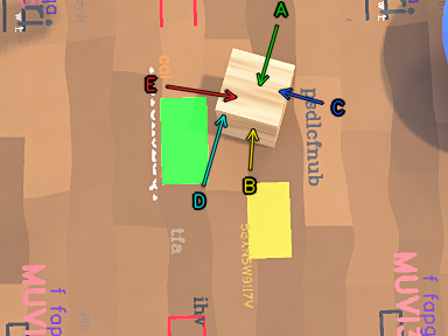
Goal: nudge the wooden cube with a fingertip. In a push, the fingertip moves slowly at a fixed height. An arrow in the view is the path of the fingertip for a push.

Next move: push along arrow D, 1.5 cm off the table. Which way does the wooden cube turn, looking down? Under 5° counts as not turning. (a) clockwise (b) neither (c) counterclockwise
a
